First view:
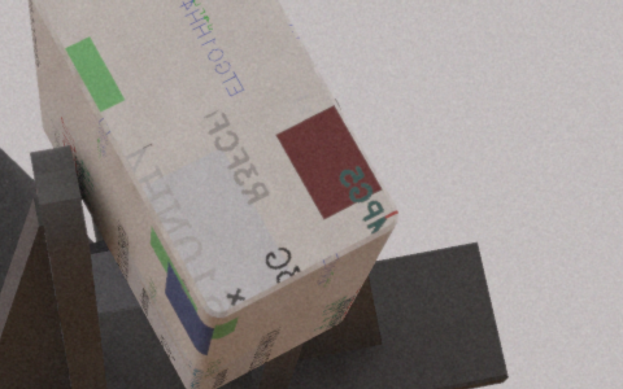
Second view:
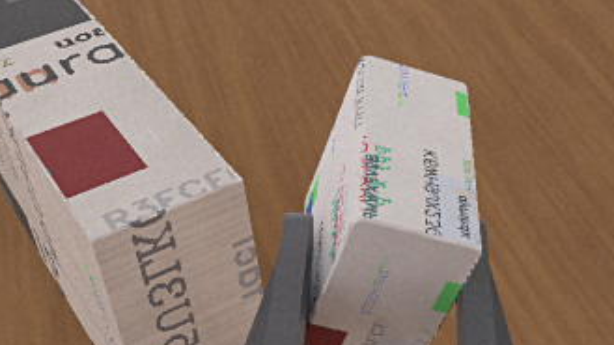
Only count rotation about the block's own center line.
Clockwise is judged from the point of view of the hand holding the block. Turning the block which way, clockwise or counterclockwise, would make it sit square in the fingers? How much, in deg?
17° counterclockwise
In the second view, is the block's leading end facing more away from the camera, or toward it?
Away
